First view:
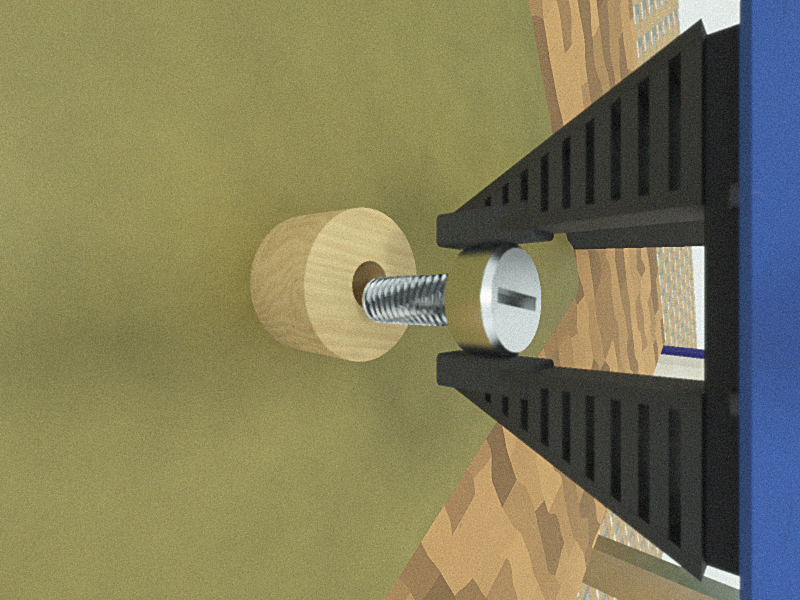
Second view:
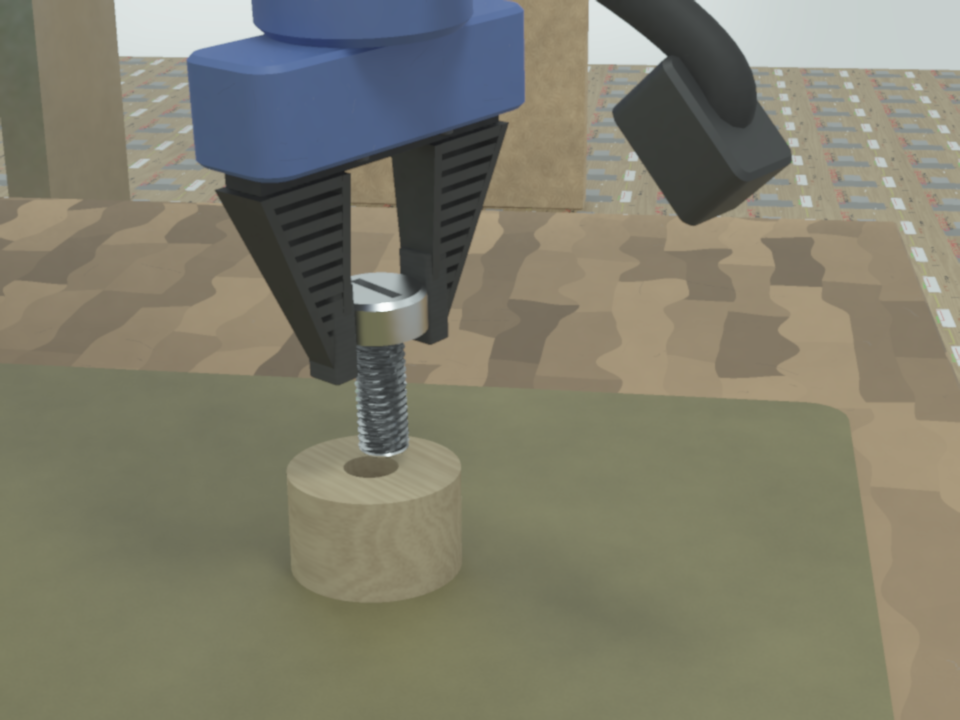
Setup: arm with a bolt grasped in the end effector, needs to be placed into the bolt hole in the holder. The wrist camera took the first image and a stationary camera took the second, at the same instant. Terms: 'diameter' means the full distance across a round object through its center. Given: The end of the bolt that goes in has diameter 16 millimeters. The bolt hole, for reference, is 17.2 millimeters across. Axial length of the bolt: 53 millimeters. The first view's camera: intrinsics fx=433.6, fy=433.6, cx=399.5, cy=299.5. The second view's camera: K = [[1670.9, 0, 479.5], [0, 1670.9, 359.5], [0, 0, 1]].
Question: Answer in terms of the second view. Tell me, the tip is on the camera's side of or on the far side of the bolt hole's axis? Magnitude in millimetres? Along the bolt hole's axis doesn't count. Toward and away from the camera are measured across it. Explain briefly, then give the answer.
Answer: The second view: tip at (384, 447), bolt hole at (371, 466)
The first view: tip at (377, 300), bolt hole at (370, 285)
Let g be the gap along the axis, d the offset away from the second view's camera, and s the offset to the right in the second view
s ≈ 4.2 mm
In the second view it looks 5.7 mm out along the axis: 0.92 g + 0.4 d = 5.7
In the first view it looks 5.1 mm across the axis (down is positive): 0.7 d + 0.71 s = 5.1
Solving: g = 4.9 mm, d = 3.0 mm
So: 3.0 mm to the far side
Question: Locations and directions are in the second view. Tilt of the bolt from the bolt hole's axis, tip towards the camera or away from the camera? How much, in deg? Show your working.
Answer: If it were straight, the bolt would be seen about 67° from end-on
It's seen about 64° from end-on
Its back end leans 67 - 64 = 3° towards the camera, so its tip points away from the camera
So: 3 degrees away
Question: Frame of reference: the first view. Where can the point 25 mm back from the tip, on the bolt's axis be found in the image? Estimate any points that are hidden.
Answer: (435, 300)
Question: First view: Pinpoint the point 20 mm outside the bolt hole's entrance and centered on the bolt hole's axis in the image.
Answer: (413, 286)
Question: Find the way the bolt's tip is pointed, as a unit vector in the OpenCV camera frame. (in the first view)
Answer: [-0.73, 0.00, 0.68]
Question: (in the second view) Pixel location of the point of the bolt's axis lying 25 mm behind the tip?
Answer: (380, 373)
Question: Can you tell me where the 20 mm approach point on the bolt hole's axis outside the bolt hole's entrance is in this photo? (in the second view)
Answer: (369, 406)
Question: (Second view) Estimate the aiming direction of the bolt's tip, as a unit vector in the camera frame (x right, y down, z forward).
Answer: [0.03, 0.92, 0.39]
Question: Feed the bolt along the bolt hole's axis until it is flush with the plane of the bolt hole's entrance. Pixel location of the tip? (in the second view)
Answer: (384, 462)
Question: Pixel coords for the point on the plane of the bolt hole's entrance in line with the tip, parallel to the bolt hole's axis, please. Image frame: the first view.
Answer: (367, 299)
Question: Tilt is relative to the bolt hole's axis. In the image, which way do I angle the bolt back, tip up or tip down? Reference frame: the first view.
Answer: Tip up
